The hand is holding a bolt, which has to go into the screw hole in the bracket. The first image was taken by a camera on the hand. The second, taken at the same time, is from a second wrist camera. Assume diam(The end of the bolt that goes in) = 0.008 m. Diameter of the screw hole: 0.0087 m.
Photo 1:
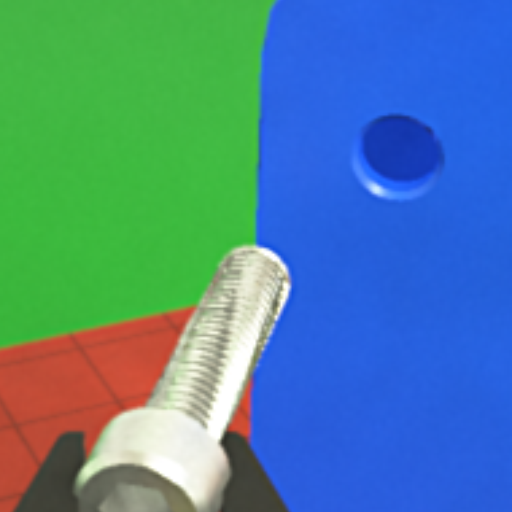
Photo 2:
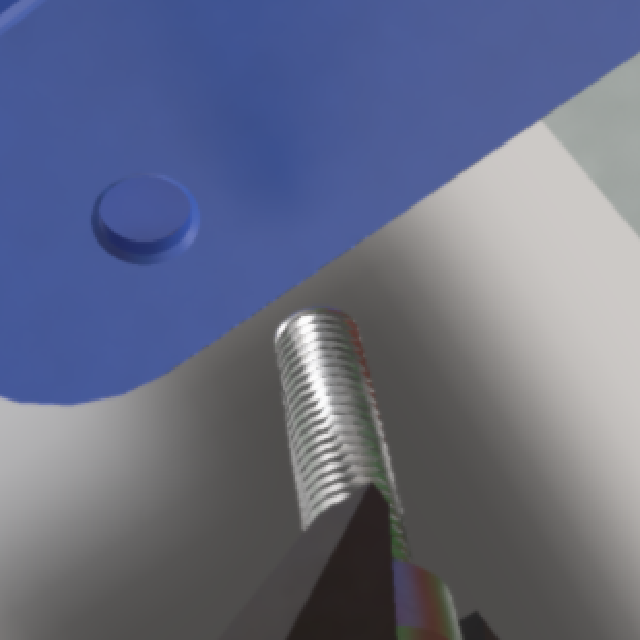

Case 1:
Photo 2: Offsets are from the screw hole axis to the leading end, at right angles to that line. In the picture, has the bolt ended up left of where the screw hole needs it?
No

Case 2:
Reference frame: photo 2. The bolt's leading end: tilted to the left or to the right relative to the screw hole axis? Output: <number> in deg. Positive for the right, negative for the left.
-1

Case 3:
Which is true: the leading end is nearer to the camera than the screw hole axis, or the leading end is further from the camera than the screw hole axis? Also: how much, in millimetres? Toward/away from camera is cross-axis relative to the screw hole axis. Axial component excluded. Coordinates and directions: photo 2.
further, 6 mm

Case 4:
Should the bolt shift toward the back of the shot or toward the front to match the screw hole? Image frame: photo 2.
Toward the front
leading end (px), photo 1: (254, 277)
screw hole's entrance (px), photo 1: (397, 157)
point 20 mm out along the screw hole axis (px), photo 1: (368, 244)
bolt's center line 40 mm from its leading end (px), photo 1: (146, 500)
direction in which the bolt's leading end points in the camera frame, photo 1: [0.27, -0.53, 0.81]
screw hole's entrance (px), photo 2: (145, 219)
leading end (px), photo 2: (317, 339)
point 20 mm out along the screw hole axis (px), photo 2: (152, 346)
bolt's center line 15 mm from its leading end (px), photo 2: (338, 448)
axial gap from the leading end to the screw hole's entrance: 14 mm
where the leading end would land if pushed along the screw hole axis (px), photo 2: (301, 253)
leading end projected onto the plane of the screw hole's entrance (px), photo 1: (281, 217)

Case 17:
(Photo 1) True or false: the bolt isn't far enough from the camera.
False

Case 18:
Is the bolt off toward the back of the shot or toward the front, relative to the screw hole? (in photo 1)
Toward the back

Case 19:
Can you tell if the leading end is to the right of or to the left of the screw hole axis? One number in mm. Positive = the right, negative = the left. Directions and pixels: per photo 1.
-10

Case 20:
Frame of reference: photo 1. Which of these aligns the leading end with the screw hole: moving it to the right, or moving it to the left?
right
